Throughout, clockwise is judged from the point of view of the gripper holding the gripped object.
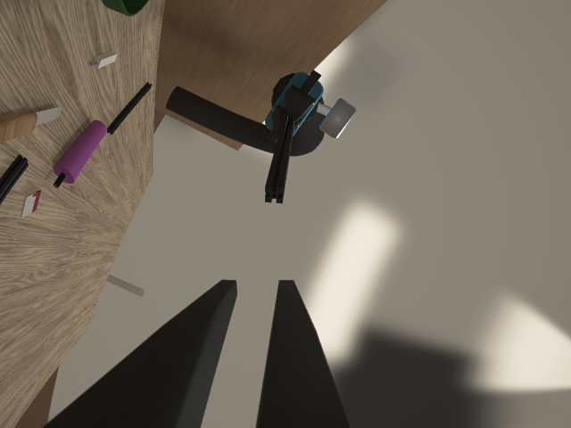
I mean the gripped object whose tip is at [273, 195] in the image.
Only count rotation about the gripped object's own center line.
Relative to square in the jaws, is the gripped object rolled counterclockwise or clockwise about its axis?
Clockwise

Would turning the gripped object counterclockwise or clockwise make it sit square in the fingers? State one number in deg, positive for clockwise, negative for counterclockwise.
-30
